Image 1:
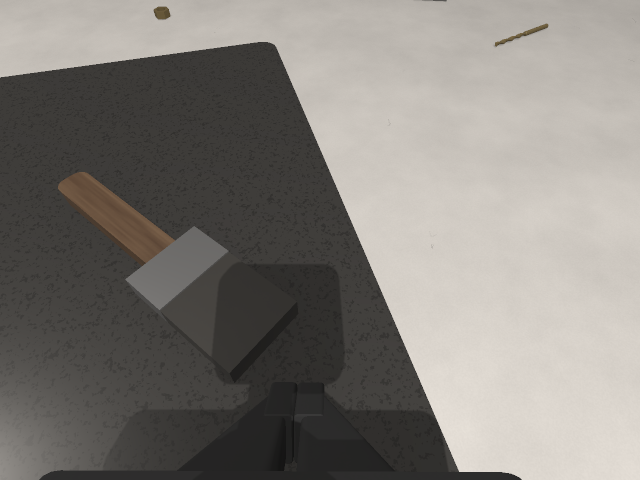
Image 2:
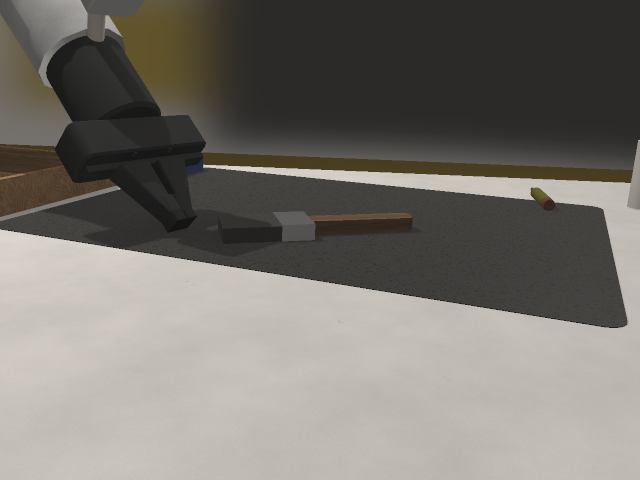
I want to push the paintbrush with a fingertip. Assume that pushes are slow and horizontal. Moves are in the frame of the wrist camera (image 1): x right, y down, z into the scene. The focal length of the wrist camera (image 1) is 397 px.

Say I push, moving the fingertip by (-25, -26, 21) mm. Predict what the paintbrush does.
It slides along with almost no turn.
